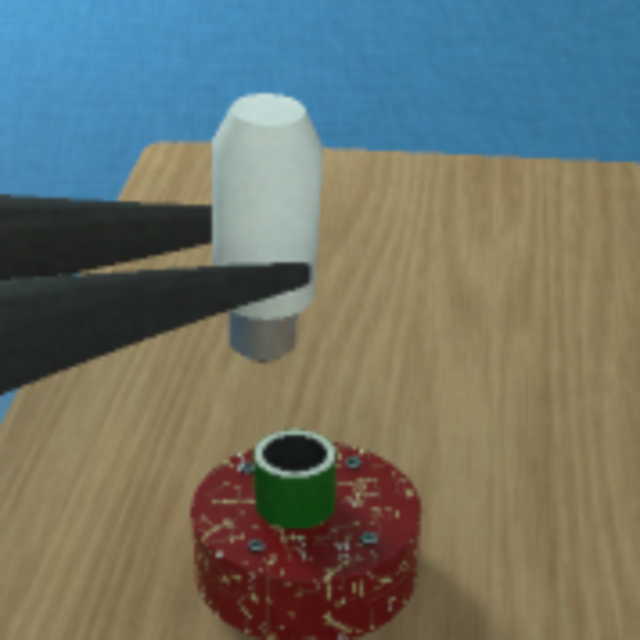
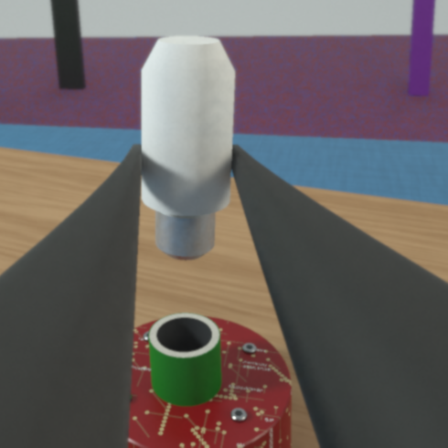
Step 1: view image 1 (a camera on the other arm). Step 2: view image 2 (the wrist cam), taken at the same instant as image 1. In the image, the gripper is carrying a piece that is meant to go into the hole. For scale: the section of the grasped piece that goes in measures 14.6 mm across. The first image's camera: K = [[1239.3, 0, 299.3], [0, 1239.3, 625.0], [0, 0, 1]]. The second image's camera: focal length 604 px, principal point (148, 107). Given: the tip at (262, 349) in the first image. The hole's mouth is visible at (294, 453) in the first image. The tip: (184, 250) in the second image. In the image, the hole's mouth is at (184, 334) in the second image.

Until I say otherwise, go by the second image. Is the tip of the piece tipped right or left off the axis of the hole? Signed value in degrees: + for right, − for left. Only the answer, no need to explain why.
-3.4
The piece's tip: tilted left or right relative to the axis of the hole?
left
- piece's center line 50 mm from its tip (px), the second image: (188, 49)
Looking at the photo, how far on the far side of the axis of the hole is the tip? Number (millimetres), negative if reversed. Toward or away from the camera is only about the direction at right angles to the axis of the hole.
-7.7
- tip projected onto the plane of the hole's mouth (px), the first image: (264, 462)
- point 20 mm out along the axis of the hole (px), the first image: (294, 379)
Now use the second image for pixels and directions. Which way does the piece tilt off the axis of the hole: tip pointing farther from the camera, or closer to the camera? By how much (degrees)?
closer, 1.4°
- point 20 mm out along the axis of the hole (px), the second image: (181, 268)
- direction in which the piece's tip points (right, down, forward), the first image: [-0.04, 0.70, 0.71]
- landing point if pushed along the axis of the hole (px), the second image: (189, 352)
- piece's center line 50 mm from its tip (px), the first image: (268, 120)
